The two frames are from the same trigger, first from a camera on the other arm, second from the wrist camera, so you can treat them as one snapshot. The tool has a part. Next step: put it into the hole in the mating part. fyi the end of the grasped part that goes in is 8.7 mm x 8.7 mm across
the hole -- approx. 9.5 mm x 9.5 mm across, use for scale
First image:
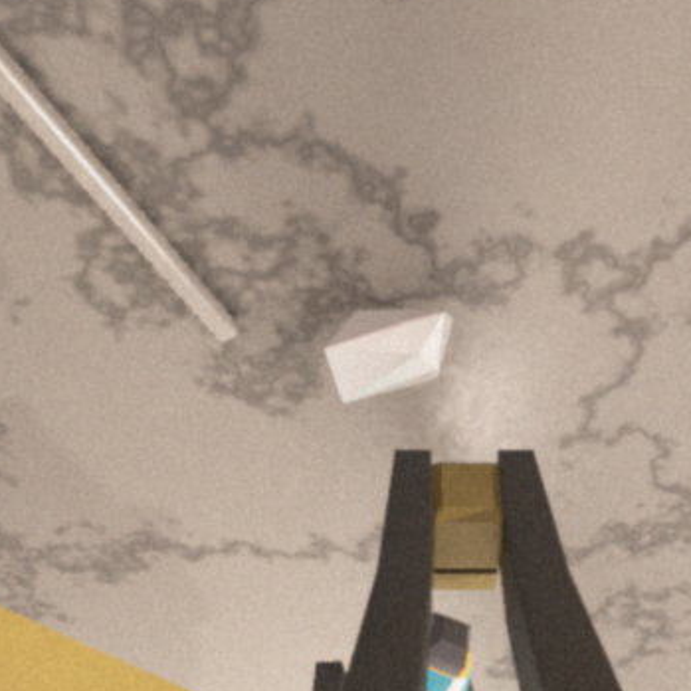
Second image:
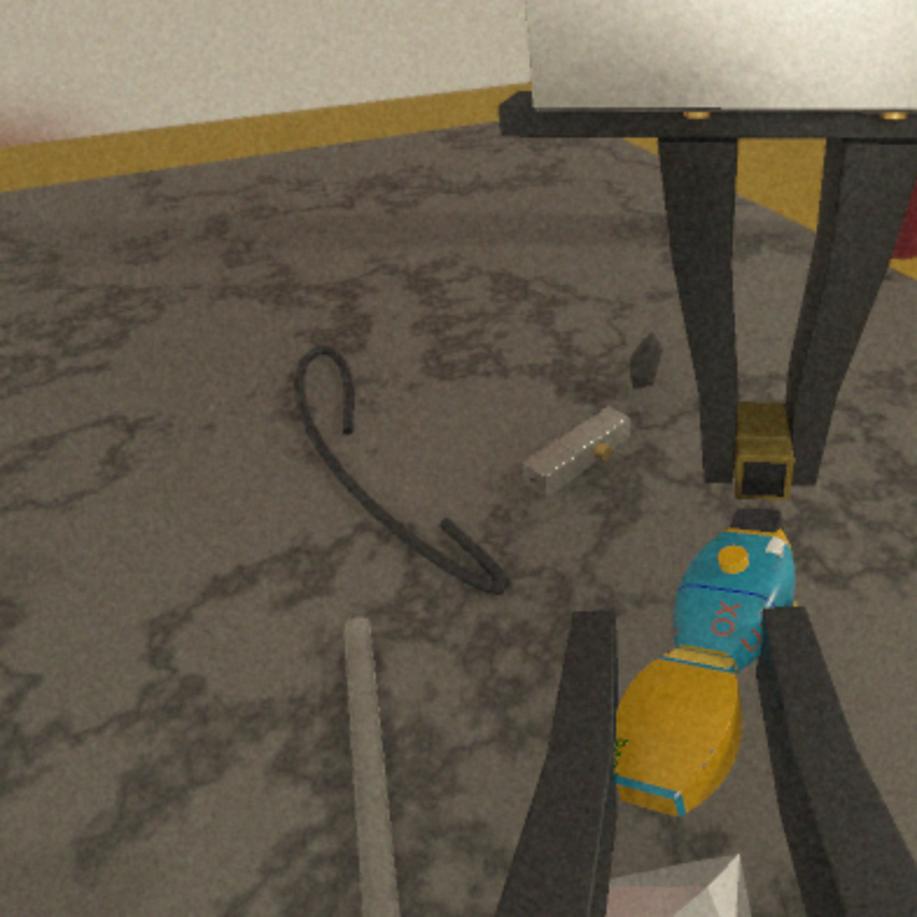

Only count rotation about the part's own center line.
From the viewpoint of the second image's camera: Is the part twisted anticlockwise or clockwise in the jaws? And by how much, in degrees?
Anticlockwise, 11.5°
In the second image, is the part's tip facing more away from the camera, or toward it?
Away
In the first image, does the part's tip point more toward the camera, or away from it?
Toward
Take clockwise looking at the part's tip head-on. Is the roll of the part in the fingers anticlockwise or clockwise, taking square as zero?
Clockwise
